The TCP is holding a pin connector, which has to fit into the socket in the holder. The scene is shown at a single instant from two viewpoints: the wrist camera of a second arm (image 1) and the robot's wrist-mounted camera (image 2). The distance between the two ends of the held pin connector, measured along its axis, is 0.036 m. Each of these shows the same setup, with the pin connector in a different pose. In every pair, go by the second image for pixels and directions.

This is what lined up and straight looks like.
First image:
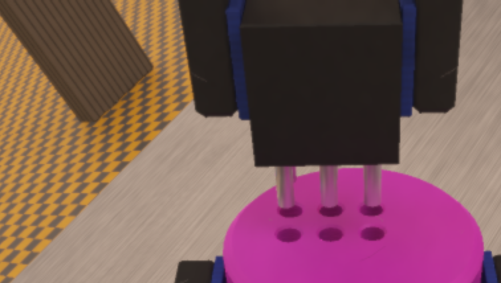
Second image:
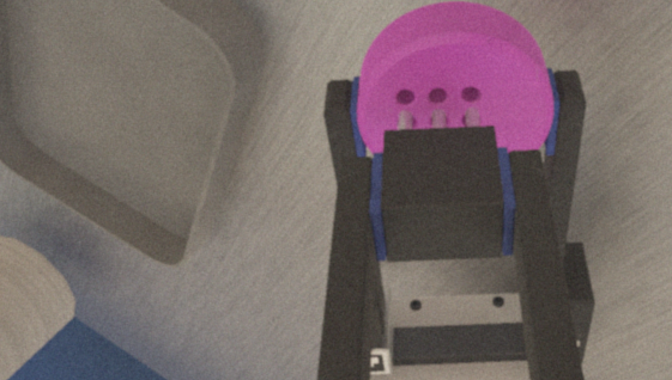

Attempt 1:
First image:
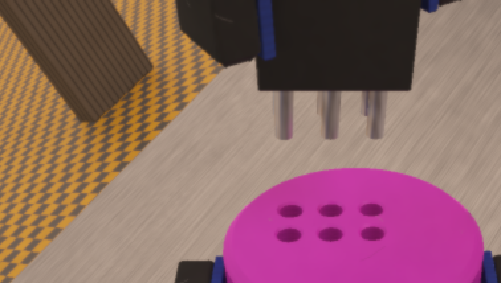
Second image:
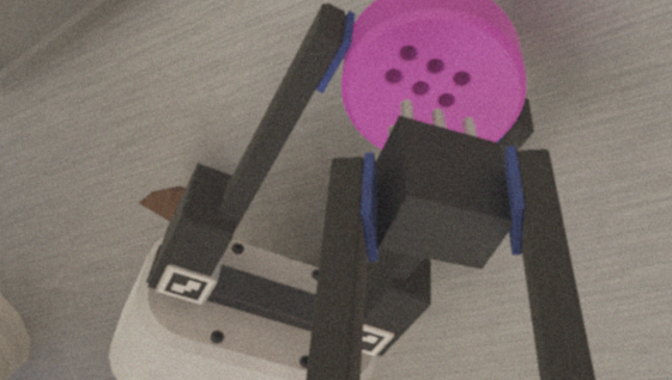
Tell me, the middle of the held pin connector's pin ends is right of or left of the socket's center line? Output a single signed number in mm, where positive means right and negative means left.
0.3

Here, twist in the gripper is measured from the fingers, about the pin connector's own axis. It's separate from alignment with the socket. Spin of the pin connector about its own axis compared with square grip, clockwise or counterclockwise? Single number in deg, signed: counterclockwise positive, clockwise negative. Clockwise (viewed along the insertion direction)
-25.6

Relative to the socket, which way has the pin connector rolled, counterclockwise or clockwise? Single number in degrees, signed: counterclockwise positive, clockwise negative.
6.5

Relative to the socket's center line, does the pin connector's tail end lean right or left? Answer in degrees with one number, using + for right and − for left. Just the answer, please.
3.7

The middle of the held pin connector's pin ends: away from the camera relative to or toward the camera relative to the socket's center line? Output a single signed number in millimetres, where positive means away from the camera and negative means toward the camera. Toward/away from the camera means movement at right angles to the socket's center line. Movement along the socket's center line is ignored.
-0.3
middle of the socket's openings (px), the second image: (428, 78)
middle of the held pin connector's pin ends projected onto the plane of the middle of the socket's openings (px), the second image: (429, 77)
